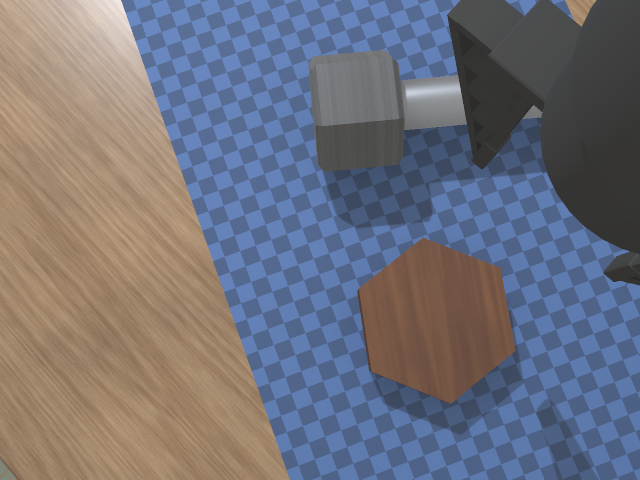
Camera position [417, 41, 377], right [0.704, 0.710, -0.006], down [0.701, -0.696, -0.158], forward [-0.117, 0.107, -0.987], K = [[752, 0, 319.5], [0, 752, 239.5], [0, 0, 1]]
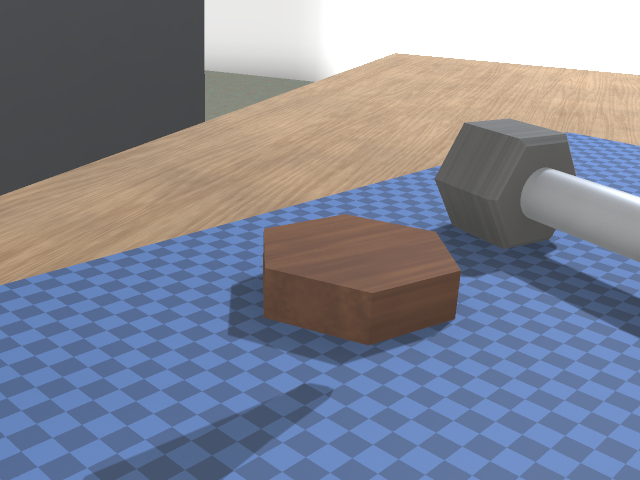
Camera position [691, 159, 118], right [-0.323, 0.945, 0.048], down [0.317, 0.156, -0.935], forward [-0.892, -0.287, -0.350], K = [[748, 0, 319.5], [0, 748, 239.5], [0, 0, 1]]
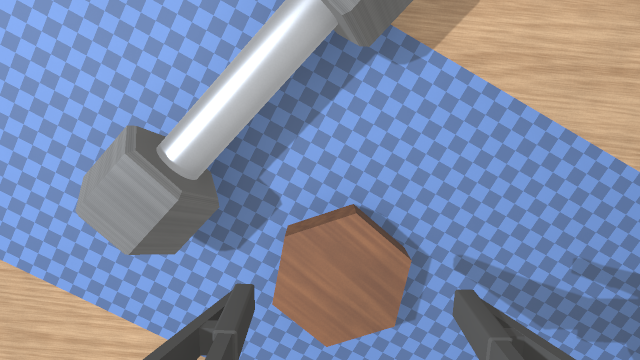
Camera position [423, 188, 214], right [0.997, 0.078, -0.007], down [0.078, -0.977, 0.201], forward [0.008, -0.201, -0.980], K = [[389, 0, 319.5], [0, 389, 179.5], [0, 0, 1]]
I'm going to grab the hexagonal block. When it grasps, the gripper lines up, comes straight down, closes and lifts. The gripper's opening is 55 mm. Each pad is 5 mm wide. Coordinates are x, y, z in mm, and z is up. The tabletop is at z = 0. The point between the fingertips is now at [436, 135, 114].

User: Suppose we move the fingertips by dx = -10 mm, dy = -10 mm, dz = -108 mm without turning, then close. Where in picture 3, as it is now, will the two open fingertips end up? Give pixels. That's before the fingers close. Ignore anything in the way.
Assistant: [268, 215] and [368, 218]

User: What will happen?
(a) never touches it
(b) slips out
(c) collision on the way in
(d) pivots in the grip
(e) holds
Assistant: c
